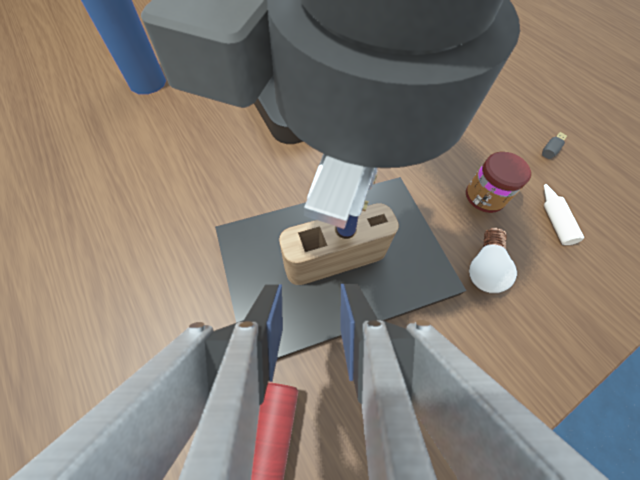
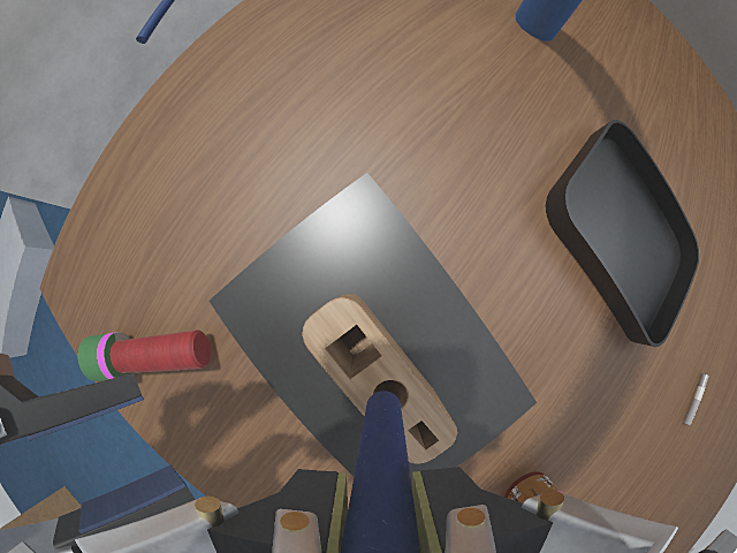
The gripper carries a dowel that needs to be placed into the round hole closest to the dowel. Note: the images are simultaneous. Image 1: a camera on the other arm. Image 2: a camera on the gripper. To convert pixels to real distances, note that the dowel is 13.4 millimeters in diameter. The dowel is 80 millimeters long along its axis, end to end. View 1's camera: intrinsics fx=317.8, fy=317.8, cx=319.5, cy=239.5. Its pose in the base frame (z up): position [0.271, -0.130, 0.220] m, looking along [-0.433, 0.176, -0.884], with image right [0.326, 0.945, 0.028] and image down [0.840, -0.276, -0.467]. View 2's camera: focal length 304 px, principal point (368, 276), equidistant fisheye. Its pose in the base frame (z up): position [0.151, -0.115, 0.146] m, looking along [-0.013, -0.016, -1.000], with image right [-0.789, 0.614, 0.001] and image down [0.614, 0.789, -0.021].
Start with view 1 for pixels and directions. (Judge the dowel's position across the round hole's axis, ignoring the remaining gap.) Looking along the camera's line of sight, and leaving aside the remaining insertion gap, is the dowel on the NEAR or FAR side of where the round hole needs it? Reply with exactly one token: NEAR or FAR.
NEAR
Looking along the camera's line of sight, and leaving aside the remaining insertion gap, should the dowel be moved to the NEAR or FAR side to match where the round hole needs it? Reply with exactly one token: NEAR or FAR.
FAR
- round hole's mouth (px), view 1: (345, 229)
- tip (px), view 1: (346, 227)
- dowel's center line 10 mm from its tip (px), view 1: (347, 220)
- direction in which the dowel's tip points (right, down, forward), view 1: [0.02, 0.43, 0.90]
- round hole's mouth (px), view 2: (390, 397)
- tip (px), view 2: (383, 406)
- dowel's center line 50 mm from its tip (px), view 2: (382, 478)
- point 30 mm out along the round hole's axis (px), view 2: (396, 429)
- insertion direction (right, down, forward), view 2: [0.00, 0.02, 1.00]
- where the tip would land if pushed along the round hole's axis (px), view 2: (382, 398)
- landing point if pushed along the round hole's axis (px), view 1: (345, 233)
